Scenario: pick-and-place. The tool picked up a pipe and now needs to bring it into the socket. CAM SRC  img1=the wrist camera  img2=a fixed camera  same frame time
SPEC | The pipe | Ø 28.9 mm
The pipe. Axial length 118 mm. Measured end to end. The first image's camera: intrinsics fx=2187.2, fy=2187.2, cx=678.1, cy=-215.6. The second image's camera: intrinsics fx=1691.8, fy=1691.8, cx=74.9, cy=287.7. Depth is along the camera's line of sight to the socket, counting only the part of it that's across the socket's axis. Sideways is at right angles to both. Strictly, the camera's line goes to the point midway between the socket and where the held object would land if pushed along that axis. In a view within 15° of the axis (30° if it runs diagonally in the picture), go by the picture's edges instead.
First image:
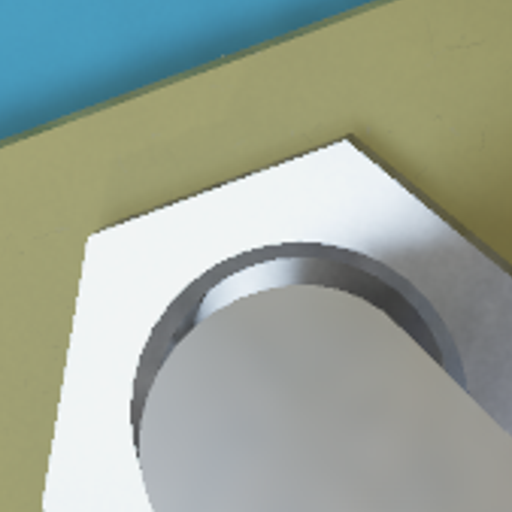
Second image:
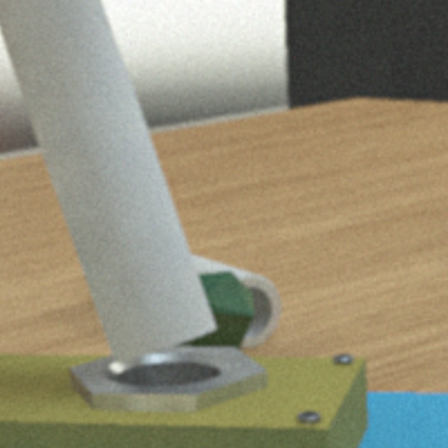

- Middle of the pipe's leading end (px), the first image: (289, 433)
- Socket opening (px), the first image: (299, 410)
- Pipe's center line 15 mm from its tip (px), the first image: (319, 477)
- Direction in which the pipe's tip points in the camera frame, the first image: [-0.35, 0.01, 0.94]
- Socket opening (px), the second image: (166, 369)
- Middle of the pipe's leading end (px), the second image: (165, 345)
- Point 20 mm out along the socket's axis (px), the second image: (161, 297)
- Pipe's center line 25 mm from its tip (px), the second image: (135, 258)
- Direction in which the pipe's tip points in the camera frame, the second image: [0.33, 0.94, 0.00]
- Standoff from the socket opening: 6 mm
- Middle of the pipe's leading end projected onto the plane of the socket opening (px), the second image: (167, 368)
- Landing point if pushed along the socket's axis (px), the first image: (300, 414)

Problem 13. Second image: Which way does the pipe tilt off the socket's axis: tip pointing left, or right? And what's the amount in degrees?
15.5° right

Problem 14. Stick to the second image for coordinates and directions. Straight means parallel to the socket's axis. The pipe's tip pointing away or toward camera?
toward

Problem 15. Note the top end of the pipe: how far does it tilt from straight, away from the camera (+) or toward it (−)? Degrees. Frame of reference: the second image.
11.6°

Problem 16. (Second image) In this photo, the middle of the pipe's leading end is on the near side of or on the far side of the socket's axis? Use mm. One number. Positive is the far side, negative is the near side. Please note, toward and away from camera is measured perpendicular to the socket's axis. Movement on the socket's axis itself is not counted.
0

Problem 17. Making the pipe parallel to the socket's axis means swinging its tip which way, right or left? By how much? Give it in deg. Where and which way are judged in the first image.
16.7° right

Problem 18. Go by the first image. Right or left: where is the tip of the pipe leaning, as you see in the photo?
left
